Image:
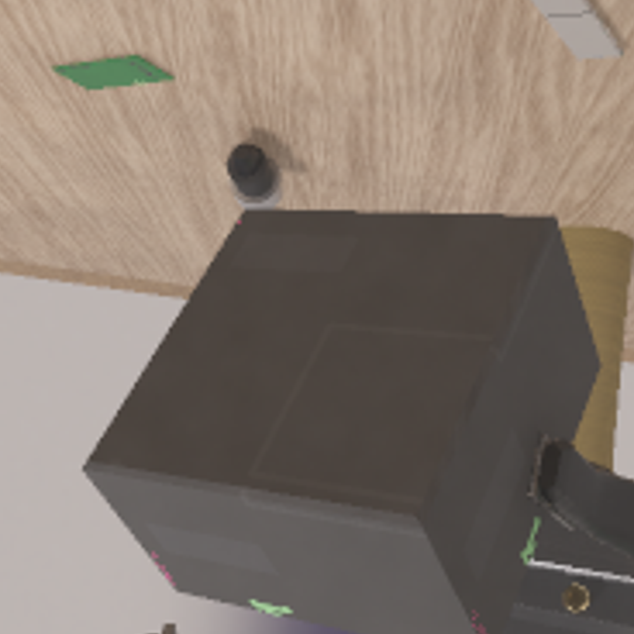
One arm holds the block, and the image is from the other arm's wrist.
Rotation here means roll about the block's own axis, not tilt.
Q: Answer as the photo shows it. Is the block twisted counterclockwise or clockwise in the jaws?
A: Clockwise
